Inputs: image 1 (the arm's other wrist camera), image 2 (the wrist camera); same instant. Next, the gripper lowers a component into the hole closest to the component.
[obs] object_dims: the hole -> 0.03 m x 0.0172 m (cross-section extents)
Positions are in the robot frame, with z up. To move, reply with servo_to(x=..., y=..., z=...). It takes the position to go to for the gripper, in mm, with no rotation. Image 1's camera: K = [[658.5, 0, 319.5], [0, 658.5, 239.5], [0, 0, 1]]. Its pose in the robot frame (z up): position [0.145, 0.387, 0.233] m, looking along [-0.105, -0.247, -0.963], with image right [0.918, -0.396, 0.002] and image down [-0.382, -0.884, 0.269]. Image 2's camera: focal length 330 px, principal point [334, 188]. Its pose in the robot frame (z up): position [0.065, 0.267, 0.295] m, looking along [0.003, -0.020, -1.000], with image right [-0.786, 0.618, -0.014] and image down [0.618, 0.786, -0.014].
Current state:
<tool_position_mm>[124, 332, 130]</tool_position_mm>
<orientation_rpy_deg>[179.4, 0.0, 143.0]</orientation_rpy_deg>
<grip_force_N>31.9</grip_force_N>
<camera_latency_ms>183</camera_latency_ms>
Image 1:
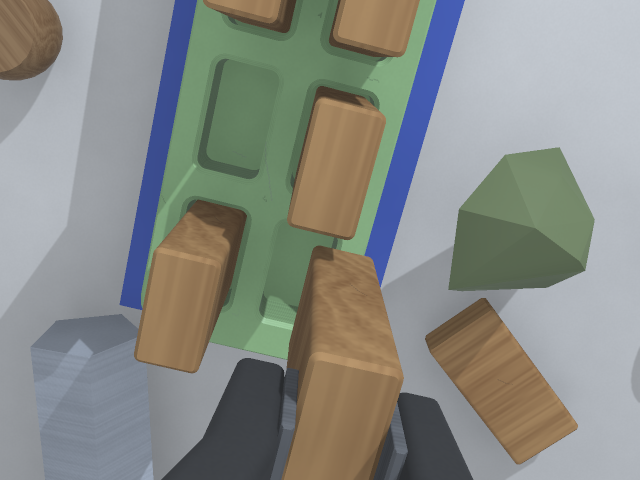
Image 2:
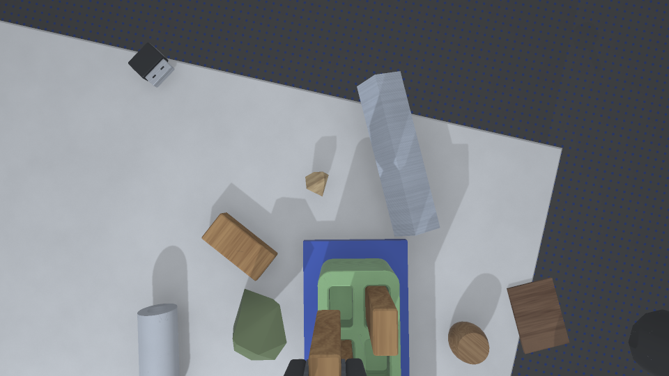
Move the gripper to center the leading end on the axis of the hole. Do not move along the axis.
servo_to(x=115, y=333, z=130)

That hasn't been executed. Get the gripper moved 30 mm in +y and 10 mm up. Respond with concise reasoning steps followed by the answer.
Now at [124, 332, 130]
Move by [0, 30, 10]
x: 124 + 0 = 124
y: 332 + 30 = 362
z: 130 + 10 = 140
=> servo_to(x=124, y=362, z=140)
